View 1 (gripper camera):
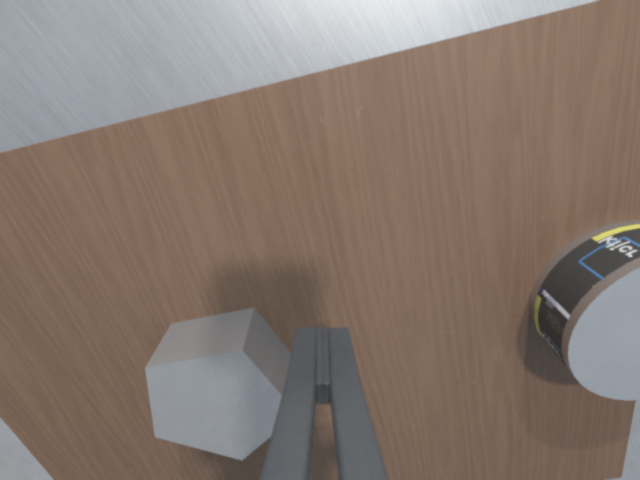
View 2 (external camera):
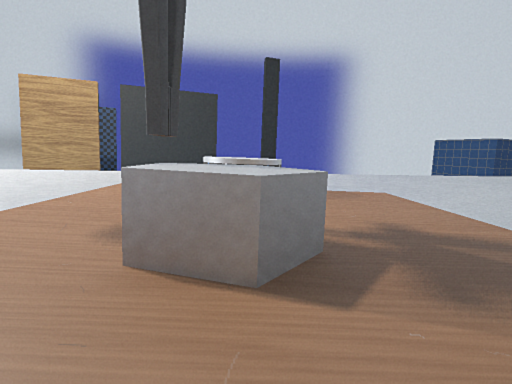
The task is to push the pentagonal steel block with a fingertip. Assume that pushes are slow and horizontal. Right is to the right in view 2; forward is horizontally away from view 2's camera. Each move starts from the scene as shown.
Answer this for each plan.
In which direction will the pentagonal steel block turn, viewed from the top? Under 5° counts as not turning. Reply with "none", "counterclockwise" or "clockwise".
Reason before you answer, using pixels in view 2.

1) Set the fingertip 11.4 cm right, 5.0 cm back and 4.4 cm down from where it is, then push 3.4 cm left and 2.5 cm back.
Center of mass: (226, 208)
Path: (370, 232) to (307, 245)
Looking along the push, its line passes 2.7 cm left of the center of mass.
Pushing on the left turns it clockwise.
Answer: clockwise

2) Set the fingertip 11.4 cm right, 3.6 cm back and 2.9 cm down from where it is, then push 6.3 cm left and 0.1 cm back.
Center of mass: (226, 208)
Path: (364, 197) to (242, 192)
Looking along the push, its line passes 2.9 cm right of the center of mass.
Pushing on the right turns it counterclockwise.
Answer: counterclockwise

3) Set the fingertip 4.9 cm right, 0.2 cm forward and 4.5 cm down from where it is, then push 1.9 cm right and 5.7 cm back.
Center of mass: (226, 208)
Path: (239, 210) to (274, 234)
Looking along the push, its line passes 2.4 cm left of the center of mass.
Pushing on the left turns it clockwise.
Answer: clockwise
